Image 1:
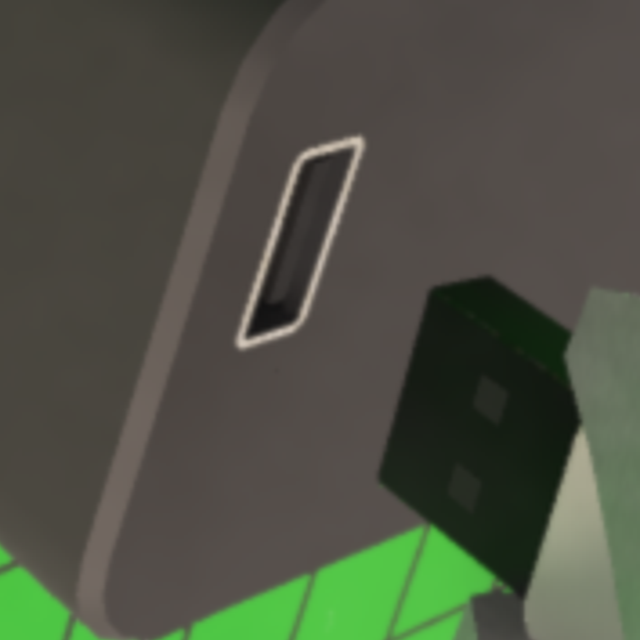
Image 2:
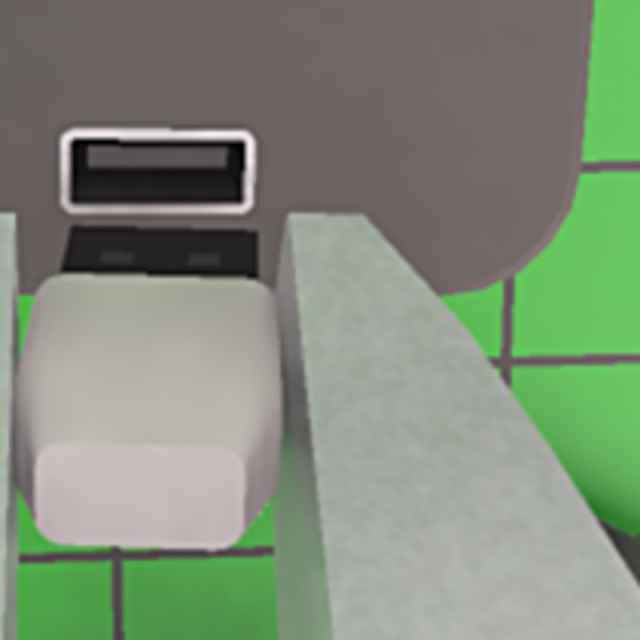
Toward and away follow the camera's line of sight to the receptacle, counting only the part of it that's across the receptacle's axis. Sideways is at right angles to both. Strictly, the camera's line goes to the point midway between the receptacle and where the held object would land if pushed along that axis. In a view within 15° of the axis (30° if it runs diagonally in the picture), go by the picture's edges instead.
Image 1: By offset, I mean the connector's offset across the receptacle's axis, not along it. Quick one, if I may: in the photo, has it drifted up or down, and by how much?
Down, 1.6 mm

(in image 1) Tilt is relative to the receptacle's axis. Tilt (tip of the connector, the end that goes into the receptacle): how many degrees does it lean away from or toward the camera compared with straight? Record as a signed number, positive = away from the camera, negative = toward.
8°

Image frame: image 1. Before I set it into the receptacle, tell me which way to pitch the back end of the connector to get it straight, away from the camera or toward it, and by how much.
Away from the camera by 8°

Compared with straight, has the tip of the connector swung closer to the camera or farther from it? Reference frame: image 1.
farther

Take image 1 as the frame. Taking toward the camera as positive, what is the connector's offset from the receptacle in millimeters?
2.5 mm

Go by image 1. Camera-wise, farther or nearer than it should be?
Nearer

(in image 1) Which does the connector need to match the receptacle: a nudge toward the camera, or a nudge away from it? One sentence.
It needs a nudge away from the camera.
